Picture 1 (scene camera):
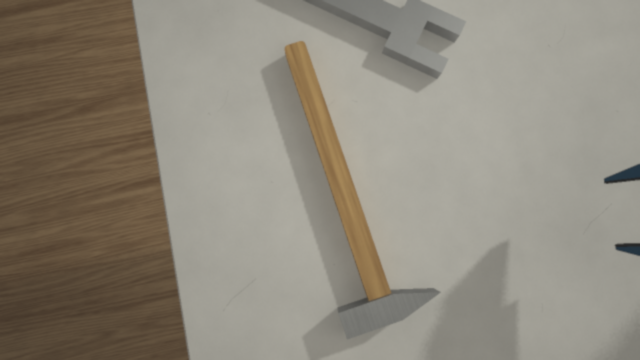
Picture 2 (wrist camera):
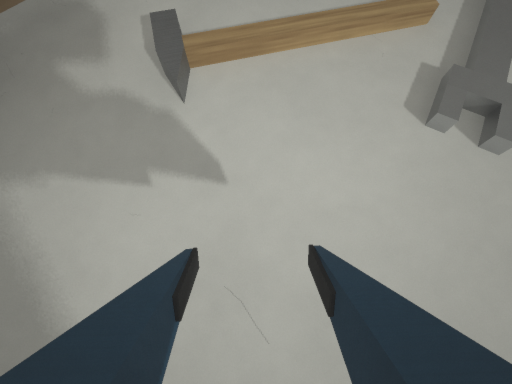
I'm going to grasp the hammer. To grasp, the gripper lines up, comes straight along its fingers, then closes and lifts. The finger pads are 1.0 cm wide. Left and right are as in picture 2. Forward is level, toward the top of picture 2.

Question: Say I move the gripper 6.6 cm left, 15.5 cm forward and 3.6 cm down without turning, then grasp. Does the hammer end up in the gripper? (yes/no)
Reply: yes
